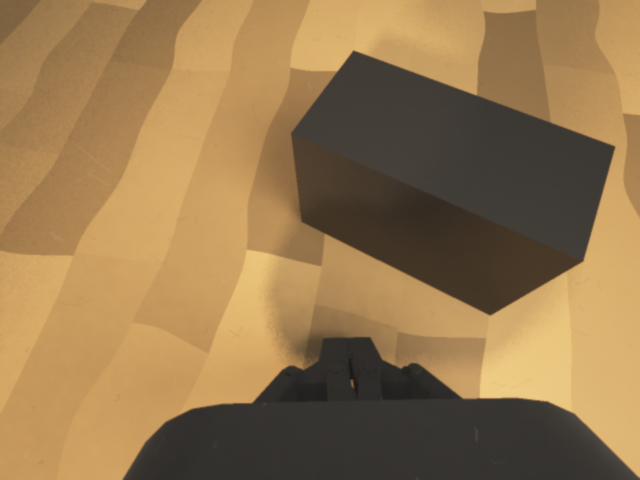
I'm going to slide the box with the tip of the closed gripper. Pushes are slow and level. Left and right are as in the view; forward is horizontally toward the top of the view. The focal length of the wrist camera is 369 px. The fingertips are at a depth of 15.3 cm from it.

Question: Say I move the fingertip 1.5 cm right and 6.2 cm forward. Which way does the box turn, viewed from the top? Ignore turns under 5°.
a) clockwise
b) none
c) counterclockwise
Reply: a
